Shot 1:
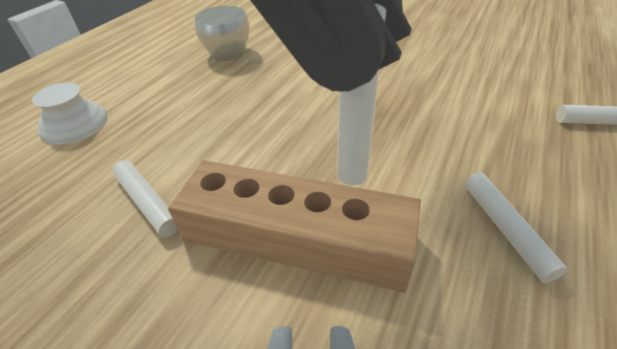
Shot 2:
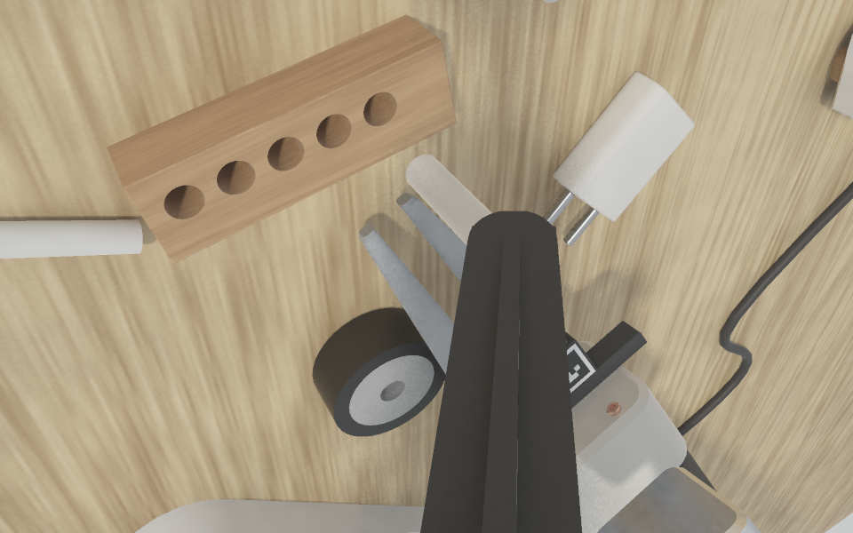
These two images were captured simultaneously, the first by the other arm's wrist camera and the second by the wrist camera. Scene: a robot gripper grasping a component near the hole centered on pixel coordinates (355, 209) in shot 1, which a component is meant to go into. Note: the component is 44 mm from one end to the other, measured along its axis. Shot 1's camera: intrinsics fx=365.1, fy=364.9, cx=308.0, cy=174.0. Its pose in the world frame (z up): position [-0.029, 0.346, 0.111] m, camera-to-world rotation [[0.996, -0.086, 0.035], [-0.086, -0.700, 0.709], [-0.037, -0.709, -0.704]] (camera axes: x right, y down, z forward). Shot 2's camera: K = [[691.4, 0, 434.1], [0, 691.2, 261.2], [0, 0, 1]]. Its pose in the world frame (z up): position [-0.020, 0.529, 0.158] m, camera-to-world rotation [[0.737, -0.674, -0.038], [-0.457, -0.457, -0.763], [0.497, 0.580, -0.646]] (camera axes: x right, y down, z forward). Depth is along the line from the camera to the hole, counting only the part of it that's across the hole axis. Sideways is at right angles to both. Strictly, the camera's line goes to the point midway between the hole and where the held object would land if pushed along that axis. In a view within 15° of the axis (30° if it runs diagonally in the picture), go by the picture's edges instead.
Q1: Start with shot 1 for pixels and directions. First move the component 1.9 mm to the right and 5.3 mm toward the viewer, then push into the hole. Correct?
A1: No. That move goes the wrong way. Shift the component 1.9 mm to the right and 5.3 mm away from the viewer. Then slide it straight in.
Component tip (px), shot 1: [352, 174]
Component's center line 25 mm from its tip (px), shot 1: [357, 96]
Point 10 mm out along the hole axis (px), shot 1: [357, 188]
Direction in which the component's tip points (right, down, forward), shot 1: [0.04, 0.71, 0.70]
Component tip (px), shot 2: [421, 170]
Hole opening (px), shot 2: [380, 109]
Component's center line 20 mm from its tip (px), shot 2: [467, 216]
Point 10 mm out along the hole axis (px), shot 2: [399, 127]
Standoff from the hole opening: 21.1 mm
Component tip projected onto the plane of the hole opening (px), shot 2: [381, 129]
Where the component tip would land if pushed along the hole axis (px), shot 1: [349, 221]
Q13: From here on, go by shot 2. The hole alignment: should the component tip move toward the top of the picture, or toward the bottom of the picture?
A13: Up
